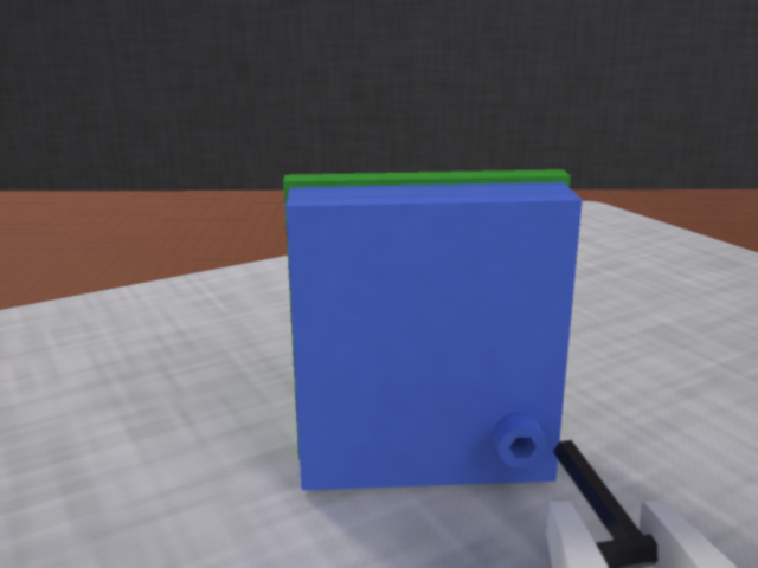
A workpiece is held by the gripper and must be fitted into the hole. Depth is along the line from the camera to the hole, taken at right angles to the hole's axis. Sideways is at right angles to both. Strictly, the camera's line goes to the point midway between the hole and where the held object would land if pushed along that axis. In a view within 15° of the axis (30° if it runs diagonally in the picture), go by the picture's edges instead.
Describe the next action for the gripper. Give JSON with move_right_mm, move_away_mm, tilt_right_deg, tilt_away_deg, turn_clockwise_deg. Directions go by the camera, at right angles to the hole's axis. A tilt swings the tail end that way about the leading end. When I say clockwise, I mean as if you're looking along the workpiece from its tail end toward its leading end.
{"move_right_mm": -8.9, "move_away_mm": -4.2, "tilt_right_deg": -8, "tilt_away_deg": -5, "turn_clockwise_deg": 0}
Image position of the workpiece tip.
(563, 448)
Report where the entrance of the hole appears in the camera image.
(522, 447)
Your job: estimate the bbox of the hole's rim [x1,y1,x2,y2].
[509, 437, 536, 458]
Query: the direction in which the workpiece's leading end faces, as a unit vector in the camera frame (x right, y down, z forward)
[-0.21, -0.39, 0.90]
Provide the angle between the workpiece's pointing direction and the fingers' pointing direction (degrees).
17
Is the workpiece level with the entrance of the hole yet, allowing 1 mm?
Yes
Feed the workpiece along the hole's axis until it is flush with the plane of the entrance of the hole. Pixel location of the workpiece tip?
(563, 447)
